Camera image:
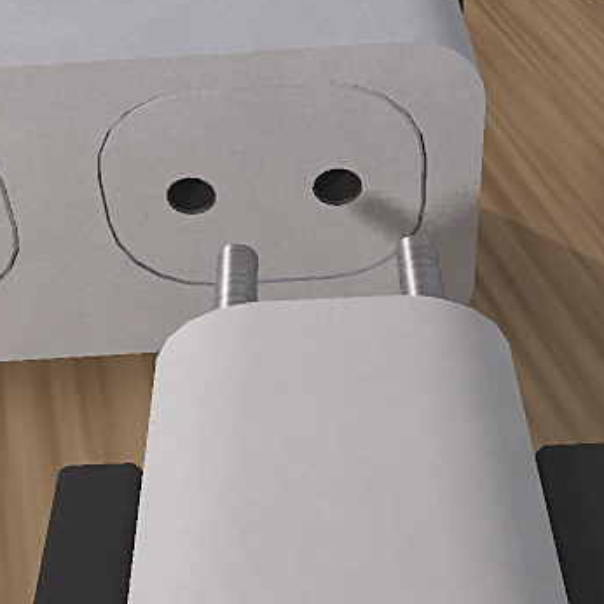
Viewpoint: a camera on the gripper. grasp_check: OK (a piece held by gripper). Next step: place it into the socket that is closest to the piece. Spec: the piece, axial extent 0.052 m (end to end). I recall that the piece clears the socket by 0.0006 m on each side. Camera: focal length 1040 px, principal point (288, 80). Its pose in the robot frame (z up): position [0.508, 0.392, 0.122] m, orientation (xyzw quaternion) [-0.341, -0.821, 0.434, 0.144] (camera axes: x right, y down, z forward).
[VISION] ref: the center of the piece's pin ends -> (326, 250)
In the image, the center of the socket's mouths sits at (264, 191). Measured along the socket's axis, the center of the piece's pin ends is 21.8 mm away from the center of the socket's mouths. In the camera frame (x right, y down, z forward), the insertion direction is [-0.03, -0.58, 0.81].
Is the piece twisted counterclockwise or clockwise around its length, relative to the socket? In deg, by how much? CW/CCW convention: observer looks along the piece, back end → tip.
0°
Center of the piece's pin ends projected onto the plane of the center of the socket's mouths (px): (316, 125)

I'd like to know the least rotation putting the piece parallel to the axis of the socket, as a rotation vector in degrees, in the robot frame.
[0, 0, 1]

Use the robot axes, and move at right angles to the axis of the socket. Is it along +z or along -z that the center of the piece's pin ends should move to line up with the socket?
-z

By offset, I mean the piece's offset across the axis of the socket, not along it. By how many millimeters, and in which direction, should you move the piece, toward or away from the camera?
11 mm away from the camera

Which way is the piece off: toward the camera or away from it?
Toward the camera, 11 mm.
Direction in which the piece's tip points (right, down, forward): [-0.01, -0.58, 0.81]

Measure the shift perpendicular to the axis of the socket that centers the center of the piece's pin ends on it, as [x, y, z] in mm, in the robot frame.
[5.4, -4.8, -10.4]
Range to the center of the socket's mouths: 13.6 cm
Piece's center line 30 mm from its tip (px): (340, 509)

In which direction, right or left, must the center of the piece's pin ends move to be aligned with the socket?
Left

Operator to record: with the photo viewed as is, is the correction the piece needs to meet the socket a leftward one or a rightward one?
Leftward
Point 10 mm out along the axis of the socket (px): (264, 246)

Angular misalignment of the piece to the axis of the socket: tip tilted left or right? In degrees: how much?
Right, 1°
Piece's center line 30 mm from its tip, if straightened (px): (346, 508)
